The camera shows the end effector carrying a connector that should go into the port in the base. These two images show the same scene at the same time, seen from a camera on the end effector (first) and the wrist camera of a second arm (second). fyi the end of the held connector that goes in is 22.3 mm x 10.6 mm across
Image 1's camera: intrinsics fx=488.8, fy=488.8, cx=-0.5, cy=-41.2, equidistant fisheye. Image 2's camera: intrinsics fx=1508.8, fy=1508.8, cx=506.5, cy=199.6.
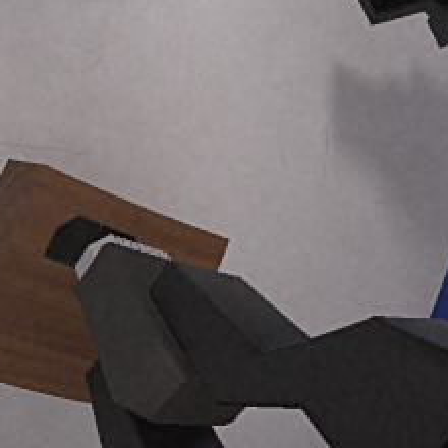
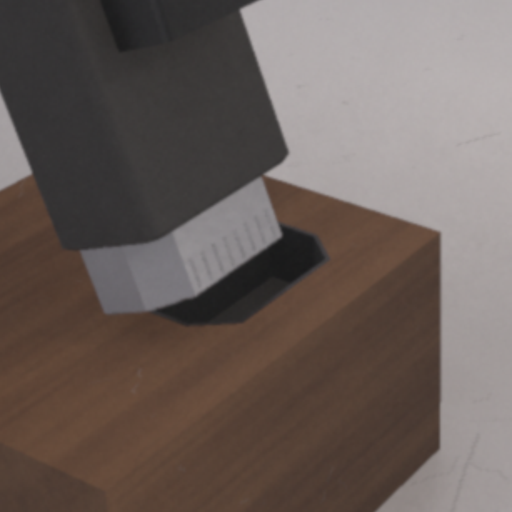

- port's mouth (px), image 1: (97,249)
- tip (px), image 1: (127,261)
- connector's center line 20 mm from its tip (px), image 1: (154,310)
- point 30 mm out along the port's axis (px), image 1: (165,278)
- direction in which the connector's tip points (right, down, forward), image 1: [-0.05, 0.04, 1.00]
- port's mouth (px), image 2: (245,275)
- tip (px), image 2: (205,269)
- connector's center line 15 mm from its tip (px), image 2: (160,145)
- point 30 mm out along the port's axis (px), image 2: (229,36)
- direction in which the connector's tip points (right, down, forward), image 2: [0.28, 0.92, 0.28]
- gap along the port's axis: 4.0 mm
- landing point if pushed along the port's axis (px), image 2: (208,299)
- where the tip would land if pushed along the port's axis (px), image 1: (119,257)
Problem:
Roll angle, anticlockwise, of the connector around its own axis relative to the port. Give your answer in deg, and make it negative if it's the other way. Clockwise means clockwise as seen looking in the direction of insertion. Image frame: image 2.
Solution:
2.7
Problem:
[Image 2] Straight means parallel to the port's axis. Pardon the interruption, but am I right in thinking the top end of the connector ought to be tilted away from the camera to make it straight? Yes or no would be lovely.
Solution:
No
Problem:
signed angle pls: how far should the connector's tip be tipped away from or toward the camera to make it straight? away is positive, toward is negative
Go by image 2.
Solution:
+14.9°
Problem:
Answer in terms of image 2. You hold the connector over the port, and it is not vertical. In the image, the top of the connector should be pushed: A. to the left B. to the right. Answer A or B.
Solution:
B
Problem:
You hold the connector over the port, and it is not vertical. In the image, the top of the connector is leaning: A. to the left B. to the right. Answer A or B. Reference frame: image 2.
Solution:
A
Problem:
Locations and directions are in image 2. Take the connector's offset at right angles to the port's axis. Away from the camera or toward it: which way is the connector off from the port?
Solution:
toward
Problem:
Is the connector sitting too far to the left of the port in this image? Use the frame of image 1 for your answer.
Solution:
No
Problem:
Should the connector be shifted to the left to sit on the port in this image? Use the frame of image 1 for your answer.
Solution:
Yes
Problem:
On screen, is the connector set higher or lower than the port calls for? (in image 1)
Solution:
lower
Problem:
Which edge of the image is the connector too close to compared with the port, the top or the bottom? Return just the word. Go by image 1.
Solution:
bottom
